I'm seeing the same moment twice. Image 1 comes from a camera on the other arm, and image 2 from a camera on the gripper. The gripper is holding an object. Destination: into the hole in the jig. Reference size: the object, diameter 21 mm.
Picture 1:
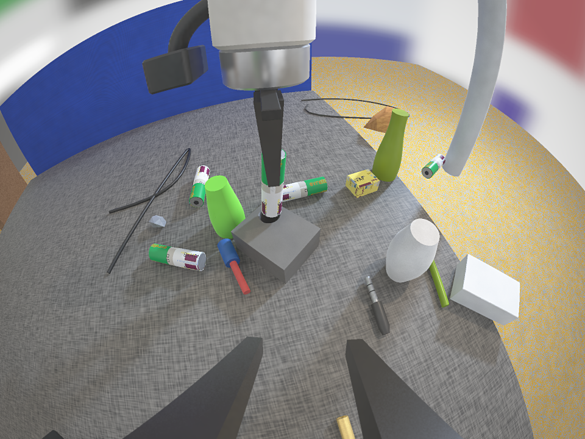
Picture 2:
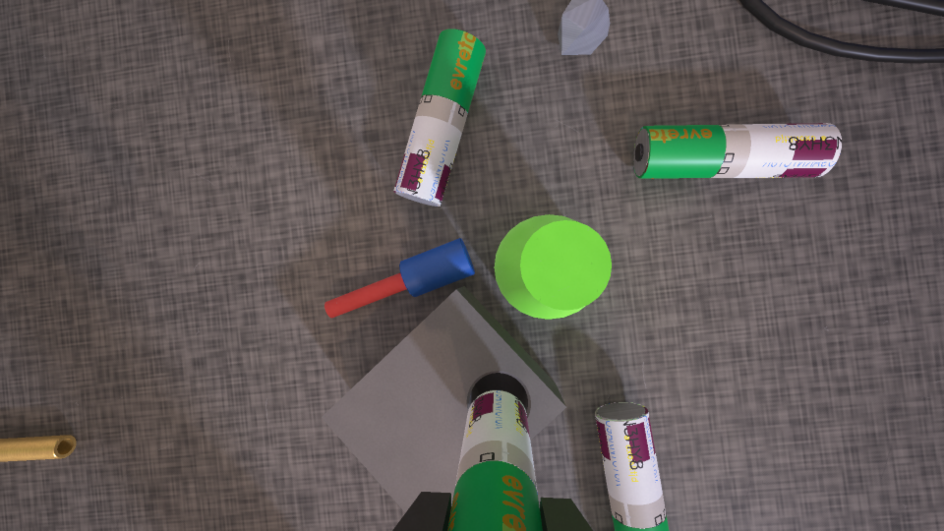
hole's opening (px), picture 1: (269, 214)
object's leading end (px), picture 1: (271, 210)
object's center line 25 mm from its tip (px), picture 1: (272, 192)
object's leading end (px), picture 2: (497, 418)
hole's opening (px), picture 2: (498, 402)
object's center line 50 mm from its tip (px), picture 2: (495, 525)
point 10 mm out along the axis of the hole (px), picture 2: (498, 412)
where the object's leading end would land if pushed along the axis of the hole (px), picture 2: (497, 411)
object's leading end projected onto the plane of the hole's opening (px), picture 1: (272, 214)
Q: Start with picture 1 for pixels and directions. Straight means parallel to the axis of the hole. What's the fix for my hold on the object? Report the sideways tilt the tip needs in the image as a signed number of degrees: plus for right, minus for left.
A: 7°
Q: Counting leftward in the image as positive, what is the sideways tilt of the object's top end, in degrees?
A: -7°
